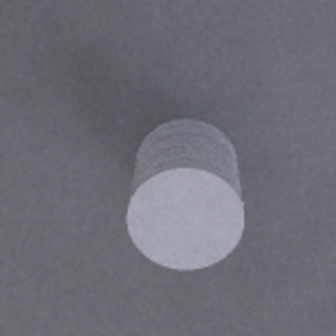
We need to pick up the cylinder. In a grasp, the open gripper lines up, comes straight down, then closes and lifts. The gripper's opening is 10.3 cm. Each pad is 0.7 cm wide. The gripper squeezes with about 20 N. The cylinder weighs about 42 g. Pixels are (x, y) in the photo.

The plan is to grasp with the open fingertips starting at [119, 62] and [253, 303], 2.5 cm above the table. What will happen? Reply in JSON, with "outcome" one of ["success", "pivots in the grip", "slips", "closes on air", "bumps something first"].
{"outcome": "success"}
